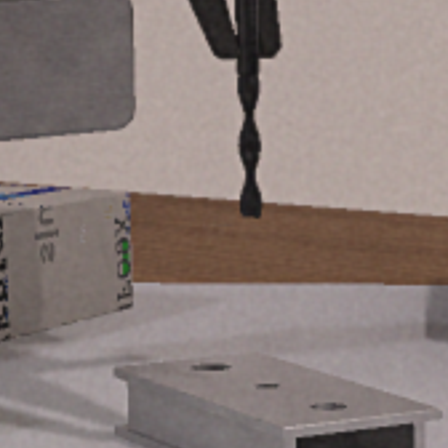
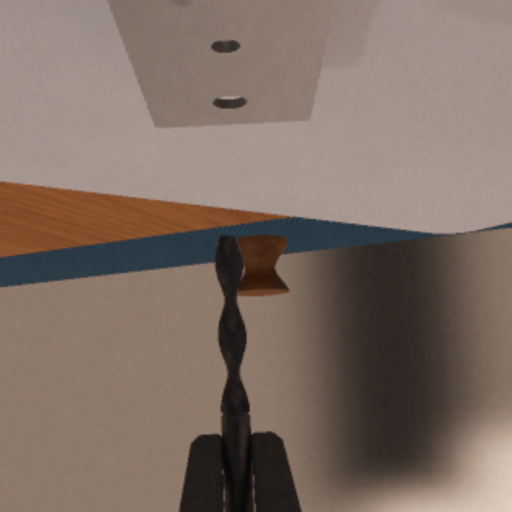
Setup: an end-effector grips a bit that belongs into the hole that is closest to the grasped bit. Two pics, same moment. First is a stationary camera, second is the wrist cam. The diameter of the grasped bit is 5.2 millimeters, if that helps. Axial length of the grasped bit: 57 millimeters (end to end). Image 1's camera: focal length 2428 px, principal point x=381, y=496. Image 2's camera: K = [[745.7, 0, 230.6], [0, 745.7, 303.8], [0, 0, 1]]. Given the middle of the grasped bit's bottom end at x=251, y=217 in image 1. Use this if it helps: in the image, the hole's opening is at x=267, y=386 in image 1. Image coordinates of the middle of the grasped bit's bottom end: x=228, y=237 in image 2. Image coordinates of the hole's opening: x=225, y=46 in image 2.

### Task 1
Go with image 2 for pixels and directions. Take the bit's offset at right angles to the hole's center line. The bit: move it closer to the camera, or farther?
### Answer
Farther

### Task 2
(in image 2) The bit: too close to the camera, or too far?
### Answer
Too close
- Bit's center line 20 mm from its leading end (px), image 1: x=249, y=127
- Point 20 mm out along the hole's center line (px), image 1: x=265, y=299
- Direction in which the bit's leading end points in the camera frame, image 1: [0.01, 0.97, 0.23]
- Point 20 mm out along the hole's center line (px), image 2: x=230, y=147
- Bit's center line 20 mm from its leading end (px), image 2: x=232, y=347
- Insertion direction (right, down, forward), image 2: [-0.04, -0.99, 0.11]
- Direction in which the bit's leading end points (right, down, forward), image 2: [-0.04, -0.99, 0.11]
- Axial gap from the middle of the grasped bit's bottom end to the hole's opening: 38 mm
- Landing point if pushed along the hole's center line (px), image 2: x=219, y=36
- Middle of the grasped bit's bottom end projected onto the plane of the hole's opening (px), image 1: x=254, y=383

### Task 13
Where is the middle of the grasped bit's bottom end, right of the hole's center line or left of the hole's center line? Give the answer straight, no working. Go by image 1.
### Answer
Left

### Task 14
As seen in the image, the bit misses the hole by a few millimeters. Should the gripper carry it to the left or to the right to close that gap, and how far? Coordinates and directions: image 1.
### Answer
To the right, 3 mm
